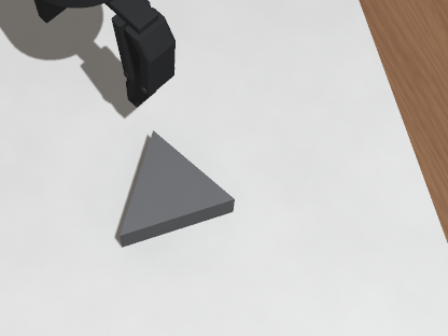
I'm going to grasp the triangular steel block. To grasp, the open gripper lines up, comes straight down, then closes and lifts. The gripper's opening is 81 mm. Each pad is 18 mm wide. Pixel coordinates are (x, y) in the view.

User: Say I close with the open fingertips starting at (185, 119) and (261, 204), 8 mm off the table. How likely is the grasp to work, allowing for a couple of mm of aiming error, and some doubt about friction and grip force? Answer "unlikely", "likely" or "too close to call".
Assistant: unlikely
